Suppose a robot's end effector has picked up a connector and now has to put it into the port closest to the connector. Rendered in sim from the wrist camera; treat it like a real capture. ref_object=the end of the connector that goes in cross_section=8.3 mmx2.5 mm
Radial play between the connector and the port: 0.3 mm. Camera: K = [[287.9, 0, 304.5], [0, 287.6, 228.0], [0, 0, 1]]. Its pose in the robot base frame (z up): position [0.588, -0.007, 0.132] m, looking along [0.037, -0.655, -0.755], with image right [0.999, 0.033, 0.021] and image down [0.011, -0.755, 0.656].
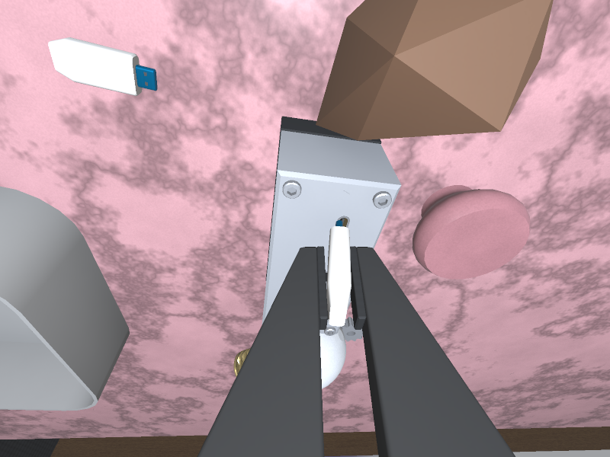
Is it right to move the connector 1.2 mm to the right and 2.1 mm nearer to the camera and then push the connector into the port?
Not yet. That move goes the wrong way. Swing the connector's back end 7 degrees to the right, pivoting on its tip. Twist it 9 degrees clockwise, as seen from its back end. Move the connector 1.2 mm to the right and 2.1 mm further from the camera. Then guide it straight in.
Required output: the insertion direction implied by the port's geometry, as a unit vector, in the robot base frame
[0.00, 0.00, -1.00]
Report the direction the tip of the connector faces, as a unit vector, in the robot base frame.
[0.11, 0.01, -0.99]
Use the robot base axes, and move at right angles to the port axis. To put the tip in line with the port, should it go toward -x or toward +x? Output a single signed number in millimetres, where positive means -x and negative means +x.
-1.7
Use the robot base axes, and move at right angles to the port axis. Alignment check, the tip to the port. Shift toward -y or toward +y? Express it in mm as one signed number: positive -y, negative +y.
+1.7
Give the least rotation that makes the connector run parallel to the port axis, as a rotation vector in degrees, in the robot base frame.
[-1, 7, 0]
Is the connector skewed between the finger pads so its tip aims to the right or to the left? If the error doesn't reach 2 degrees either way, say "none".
Right
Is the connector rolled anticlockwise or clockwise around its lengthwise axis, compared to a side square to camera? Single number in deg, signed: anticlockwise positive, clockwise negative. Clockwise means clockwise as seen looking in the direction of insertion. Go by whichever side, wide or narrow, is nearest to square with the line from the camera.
-4
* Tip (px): (338, 228)
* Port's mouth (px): (341, 226)
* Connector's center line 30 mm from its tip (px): (337, 296)
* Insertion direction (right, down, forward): [-0.02, -0.66, 0.75]
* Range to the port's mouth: 11.0 cm
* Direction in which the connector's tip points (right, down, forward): [0.09, -0.66, 0.75]
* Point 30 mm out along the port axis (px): (353, 292)
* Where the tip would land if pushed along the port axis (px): (337, 223)
